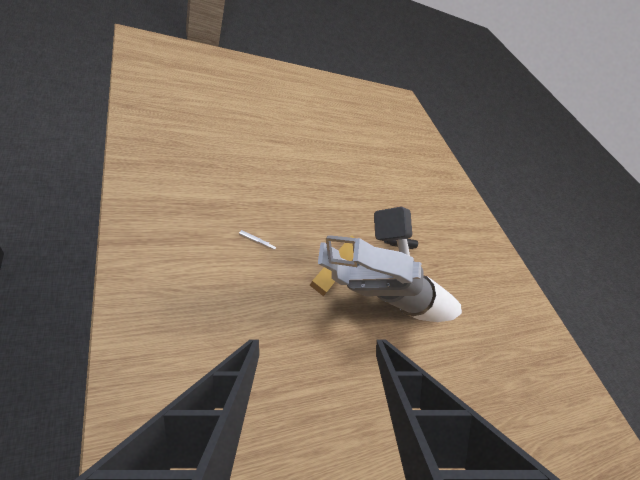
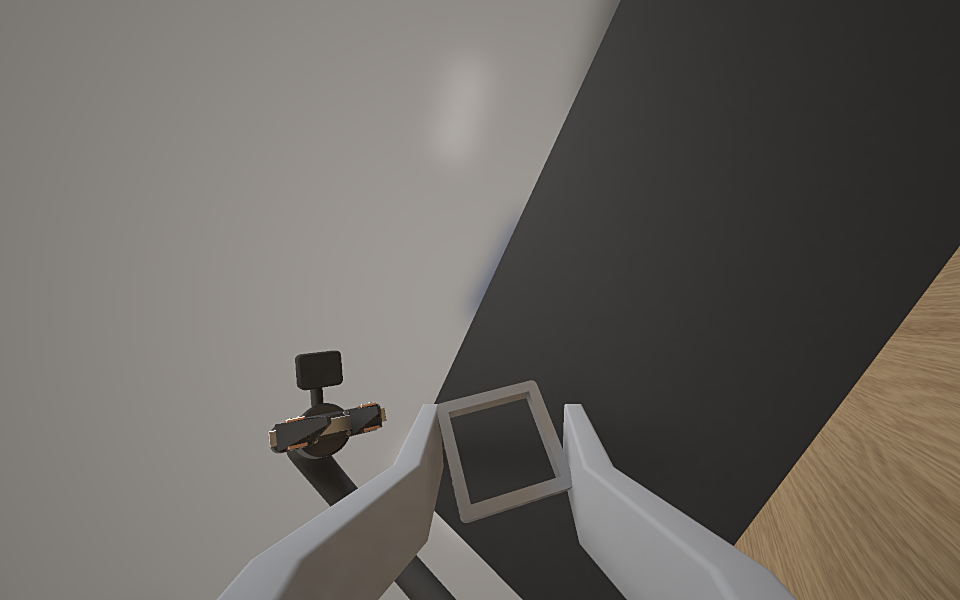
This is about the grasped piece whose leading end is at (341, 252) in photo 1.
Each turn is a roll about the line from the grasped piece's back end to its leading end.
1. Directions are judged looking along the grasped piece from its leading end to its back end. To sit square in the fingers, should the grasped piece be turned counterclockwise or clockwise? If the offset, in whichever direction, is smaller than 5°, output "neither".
Counterclockwise

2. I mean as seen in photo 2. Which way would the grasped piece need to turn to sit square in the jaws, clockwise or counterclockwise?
Clockwise

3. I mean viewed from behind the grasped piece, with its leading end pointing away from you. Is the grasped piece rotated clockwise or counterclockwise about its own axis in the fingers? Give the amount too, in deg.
Counterclockwise, 17°

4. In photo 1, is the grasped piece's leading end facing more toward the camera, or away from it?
Toward
